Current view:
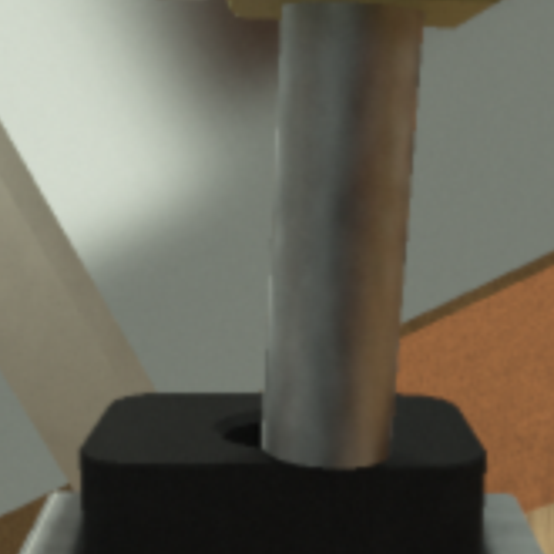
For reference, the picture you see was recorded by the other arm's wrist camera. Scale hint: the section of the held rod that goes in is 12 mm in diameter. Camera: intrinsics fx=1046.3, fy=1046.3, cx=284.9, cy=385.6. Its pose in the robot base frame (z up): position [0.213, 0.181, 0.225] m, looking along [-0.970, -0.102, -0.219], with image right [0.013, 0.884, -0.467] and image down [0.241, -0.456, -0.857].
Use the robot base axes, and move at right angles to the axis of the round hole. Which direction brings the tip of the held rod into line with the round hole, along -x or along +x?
-x
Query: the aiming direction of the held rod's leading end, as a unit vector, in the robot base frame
[0.00, -0.51, -0.86]
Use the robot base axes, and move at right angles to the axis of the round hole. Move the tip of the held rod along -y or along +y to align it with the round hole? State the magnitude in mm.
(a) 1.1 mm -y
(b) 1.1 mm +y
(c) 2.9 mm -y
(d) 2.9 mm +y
c
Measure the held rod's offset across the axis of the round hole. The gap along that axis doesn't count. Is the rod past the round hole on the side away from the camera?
No
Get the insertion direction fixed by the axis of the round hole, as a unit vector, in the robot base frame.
[0.01, -0.47, -0.88]
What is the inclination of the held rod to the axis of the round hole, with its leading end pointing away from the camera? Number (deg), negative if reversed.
0
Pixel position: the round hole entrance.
(289, 427)
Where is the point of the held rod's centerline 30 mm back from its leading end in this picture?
(346, 113)
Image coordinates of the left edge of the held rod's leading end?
(261, 444)
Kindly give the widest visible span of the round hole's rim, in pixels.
132 px
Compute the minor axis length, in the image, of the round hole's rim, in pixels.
36 px
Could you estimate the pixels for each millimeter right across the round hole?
9.9
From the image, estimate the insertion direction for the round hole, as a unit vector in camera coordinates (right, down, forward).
[-0.01, 0.97, 0.23]
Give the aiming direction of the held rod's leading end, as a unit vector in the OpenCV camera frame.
[-0.05, 0.97, 0.24]
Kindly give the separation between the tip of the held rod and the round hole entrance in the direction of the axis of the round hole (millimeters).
0.4 mm
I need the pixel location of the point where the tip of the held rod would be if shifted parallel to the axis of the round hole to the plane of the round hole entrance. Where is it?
(326, 452)
